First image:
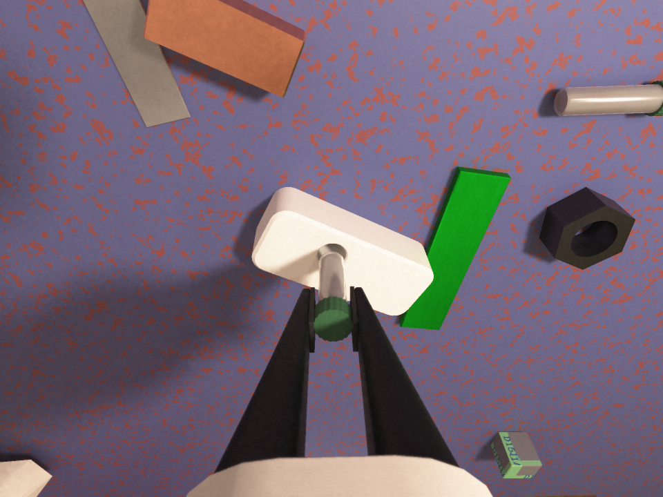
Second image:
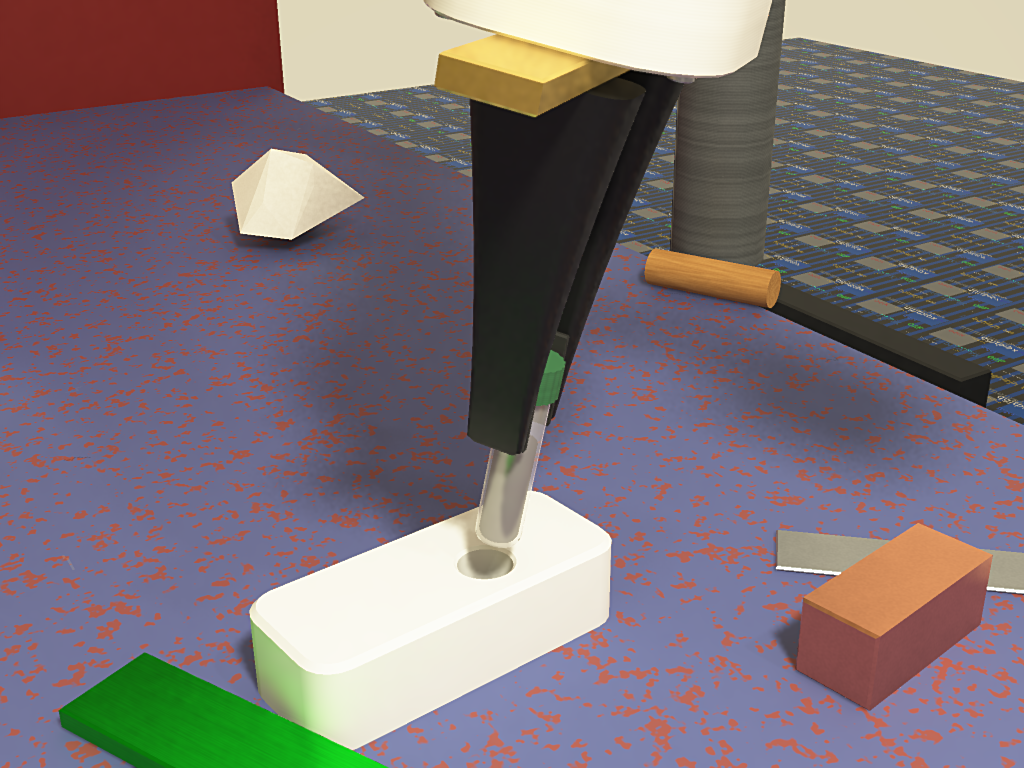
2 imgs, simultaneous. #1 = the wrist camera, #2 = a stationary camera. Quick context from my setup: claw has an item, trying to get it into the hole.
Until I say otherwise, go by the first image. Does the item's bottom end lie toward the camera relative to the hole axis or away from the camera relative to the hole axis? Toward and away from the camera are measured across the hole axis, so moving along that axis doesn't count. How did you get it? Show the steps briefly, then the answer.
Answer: The first image: tip at [331, 261], hole at [331, 256]
The second image: tip at [497, 535], hole at [485, 561]
Let g be the gap along the axis, d the offset away from the first image's camera, and s the offset to the right in the first image
s ≈ -0.2 mm
In the first image it looks 2.2 mm out along the axis: 0.62 g + 0.79 d = 2.2
In the second image it looks 2.9 mm across the axis (right is positive): -0.93 d - 0.37 s = 2.9
Solving: g = 7.4 mm, d = -3.0 mm
Final answer: Toward
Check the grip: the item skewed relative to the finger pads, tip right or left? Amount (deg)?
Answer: 0 degrees
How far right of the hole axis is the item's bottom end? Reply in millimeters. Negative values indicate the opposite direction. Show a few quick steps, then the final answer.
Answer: Tip at [331, 261], hole at [331, 256]
Gap along the axis ≈ 7.4 mm
Pushed straight in, it lands at [330, 250]
Its miss has a component of 0.5 px left
Scale that way ≈ 2.25 px/mm
Offset = 0.5 / 2.25 = 0.2 mm
Final answer: -0.2
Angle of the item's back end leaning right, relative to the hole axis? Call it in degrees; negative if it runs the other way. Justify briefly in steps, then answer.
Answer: Tip at [331, 261]
30 mm back along its center line: [332, 300]
If it were straight, that would be at [335, 312]
The difference has a component of 1.9 px left
At about 2.72 px/mm, that's 1.9 / 2.72 = 0.7 mm
Its back end leans asin(0.7 / 30) = 1° that way, so its tip points right
Final answer: -1
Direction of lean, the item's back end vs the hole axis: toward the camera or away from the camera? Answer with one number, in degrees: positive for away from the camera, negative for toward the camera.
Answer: -11
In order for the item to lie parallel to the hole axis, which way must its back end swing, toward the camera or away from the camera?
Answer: Away
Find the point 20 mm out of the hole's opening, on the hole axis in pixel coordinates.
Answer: [334, 286]
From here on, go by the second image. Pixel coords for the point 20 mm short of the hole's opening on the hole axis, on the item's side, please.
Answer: [483, 485]
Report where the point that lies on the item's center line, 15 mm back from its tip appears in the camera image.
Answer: [509, 479]
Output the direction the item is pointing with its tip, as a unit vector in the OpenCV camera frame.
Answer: [-0.18, 0.88, 0.45]
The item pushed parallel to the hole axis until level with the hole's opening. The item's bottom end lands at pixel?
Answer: [497, 563]
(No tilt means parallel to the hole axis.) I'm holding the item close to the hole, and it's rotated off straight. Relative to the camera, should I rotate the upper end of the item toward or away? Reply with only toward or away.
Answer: away
